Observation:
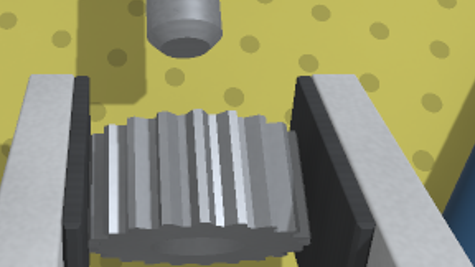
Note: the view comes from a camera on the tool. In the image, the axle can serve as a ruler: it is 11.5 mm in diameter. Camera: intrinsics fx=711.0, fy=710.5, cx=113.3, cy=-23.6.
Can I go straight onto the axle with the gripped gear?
Yes. It's lined up and straight, so guide it straight on.
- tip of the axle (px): (185, 48)
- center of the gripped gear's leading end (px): (190, 146)
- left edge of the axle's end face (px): (160, 49)
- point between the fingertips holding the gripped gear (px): (188, 141)
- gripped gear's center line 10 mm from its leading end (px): (195, 219)
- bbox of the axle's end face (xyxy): [160, 37, 210, 58]
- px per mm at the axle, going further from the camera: 2.8
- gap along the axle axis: 15.1 mm
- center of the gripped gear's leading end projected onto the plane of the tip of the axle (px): (185, 49)
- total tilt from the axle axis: 0°
